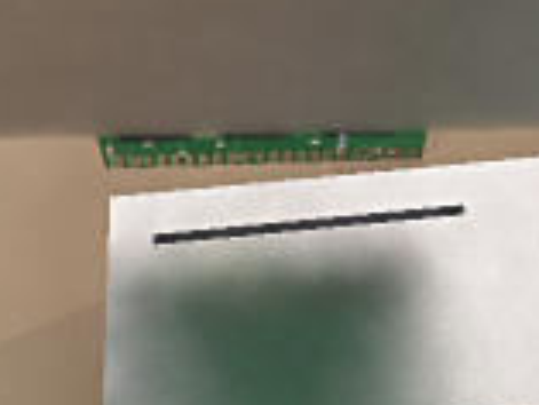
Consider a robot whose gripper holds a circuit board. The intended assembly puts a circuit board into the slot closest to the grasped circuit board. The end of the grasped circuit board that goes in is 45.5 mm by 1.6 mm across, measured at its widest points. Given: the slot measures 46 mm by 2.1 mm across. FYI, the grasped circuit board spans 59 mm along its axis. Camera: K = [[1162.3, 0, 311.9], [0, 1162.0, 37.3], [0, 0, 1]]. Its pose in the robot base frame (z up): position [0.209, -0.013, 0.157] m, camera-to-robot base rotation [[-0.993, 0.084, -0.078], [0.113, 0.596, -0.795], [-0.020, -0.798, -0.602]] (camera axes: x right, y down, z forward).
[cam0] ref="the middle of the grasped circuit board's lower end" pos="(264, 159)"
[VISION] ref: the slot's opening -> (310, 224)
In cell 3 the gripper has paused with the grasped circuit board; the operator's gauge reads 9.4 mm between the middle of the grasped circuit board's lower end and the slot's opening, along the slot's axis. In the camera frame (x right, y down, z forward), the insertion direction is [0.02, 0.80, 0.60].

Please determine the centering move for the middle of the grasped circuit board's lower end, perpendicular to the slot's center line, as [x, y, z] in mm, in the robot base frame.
[-6.0, 4.7, 0.0]
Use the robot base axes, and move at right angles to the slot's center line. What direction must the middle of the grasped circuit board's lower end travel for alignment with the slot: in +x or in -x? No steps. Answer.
-x
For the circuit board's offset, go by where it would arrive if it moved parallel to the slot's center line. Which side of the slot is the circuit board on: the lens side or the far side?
the far side
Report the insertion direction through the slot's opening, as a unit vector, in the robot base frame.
[0.00, 0.00, -1.00]
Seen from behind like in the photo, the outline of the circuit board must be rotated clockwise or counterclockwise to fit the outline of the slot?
counterclockwise
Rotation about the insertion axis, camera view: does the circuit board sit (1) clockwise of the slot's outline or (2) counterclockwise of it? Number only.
1
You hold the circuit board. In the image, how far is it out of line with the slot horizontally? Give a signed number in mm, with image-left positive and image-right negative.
+6.2 mm
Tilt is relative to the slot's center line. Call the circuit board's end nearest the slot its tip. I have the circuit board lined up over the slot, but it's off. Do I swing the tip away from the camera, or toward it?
Toward the camera.
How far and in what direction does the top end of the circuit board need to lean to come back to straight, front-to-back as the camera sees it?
21° away from the camera
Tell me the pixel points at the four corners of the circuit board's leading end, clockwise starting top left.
(109, 159), (418, 149), (419, 159), (109, 169)
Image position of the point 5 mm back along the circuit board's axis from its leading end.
(264, 143)
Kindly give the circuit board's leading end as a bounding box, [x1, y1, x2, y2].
[109, 149, 419, 169]
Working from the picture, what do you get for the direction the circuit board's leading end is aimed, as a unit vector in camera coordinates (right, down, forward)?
[-0.01, 0.54, 0.84]
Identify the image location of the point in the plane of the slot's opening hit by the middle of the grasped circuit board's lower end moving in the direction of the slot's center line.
(267, 205)
